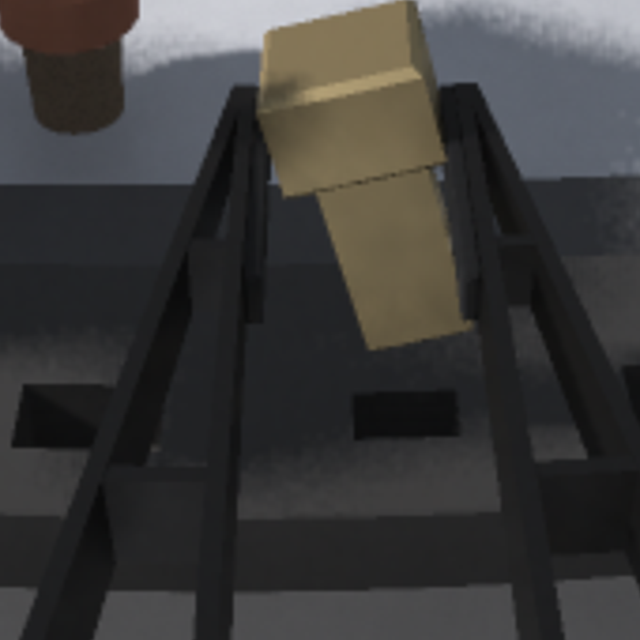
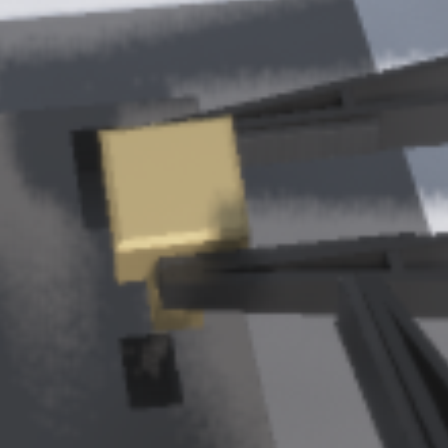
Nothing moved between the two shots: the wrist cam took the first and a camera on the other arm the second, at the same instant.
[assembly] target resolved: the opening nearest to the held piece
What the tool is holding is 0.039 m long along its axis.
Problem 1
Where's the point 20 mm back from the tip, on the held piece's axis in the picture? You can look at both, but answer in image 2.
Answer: [173, 239]
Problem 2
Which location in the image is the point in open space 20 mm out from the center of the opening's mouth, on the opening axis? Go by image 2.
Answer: [153, 295]
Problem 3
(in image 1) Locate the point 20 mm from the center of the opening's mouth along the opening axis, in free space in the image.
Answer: [408, 299]
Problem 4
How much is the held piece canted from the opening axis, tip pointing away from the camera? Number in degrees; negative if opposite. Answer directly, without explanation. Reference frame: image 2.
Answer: 14
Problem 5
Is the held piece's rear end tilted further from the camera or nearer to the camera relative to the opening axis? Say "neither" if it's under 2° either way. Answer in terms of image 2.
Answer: Nearer
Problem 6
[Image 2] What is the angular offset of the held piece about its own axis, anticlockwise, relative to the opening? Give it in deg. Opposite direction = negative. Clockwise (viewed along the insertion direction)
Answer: -1
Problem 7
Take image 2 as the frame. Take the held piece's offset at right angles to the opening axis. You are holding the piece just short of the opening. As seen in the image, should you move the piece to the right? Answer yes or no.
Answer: No
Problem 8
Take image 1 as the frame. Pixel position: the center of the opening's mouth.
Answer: [406, 414]
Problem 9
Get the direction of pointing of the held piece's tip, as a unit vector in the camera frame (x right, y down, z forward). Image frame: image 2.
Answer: [0.06, 0.50, 0.86]
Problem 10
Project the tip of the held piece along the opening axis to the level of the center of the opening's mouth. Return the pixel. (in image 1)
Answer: [417, 431]
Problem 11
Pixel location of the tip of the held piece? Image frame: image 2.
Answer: [172, 292]
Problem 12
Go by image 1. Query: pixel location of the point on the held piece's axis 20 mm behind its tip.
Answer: [380, 193]
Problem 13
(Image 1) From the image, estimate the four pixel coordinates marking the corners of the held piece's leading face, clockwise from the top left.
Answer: [376, 320], [462, 302], [466, 331], [377, 350]
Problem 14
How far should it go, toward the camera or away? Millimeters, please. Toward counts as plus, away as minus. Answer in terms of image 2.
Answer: +1.8 mm
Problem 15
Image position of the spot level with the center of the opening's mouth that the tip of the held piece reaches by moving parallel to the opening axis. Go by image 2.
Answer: [169, 361]
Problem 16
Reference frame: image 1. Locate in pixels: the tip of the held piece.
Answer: [420, 326]
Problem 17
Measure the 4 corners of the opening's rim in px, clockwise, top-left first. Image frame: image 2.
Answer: [118, 337], [171, 332], [184, 404], [129, 410]
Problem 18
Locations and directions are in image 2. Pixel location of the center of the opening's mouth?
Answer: [150, 370]
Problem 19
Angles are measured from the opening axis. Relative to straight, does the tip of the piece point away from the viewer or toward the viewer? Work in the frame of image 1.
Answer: toward
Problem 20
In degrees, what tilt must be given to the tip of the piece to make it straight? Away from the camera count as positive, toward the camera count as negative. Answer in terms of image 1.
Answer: +2°
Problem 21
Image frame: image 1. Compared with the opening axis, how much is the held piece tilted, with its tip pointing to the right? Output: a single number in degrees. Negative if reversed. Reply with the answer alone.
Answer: 14
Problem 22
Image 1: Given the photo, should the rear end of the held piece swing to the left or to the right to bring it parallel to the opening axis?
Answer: Right
